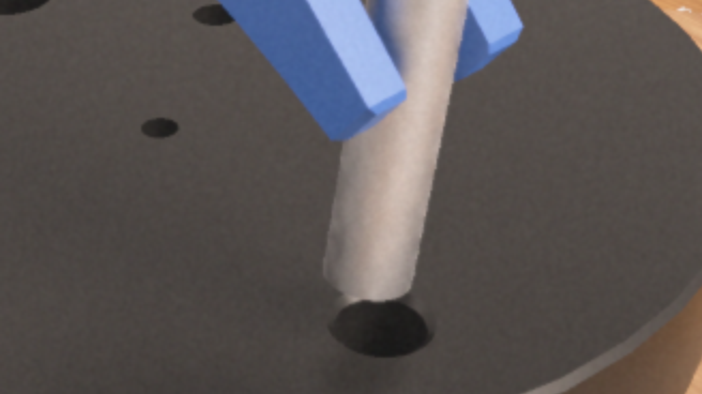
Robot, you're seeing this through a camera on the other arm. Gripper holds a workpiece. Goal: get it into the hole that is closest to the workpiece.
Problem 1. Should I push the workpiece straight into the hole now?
Not yet. Swing the workpiece's top 5° left and 6° to the near side, pivoting on its lower end. Move the workpiece 2.8 mm right and 1.5 mm to the far side. Then slide it straight in.
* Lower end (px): [367, 275]
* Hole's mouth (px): [381, 321]
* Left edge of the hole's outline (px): [334, 317]
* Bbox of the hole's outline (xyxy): [334, 292, 428, 352]
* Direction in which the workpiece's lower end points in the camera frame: [-0.09, 0.86, 0.50]
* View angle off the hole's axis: 51°
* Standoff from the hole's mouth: 10.4 mm
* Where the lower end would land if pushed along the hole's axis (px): [363, 325]
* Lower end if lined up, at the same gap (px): [385, 271]
